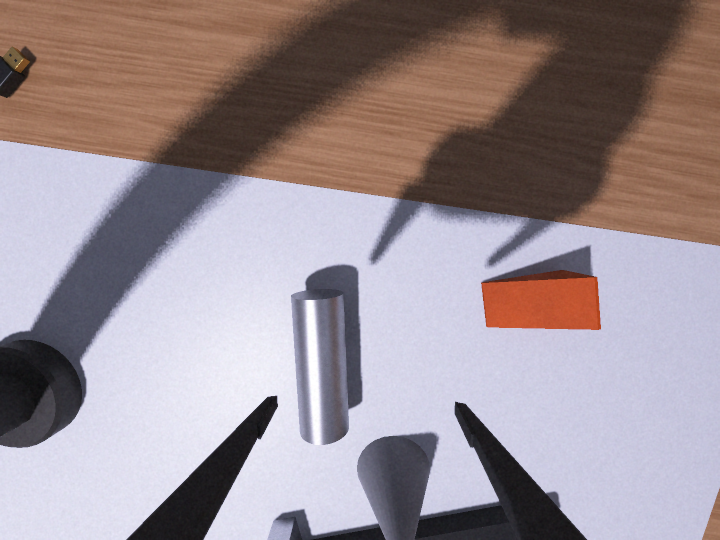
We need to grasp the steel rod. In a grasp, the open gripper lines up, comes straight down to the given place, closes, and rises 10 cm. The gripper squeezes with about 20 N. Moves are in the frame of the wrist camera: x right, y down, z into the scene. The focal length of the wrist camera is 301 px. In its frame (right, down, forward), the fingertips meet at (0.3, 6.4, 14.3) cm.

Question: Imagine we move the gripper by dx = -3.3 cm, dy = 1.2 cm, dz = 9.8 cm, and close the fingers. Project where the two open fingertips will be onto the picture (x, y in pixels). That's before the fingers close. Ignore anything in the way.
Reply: (269, 362) and (374, 366)

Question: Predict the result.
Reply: It's held firmly, and lifts cleanly.

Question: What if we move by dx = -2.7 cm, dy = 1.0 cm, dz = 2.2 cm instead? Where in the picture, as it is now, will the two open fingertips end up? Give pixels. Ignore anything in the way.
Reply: (239, 402) and (391, 407)

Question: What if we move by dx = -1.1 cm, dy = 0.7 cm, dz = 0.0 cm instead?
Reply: (255, 416) and (431, 422)
